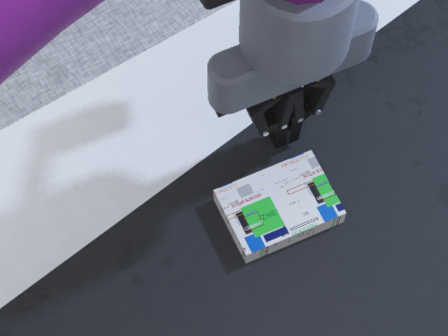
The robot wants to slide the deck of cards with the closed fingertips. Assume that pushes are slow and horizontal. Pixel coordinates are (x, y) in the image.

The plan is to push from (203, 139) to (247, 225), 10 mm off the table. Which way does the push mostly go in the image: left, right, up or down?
down

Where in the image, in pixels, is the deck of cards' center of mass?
(278, 206)

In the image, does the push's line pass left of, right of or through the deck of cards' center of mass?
Left of it

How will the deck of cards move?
It slides, and turns counterclockwise by about 40° (seen from above).
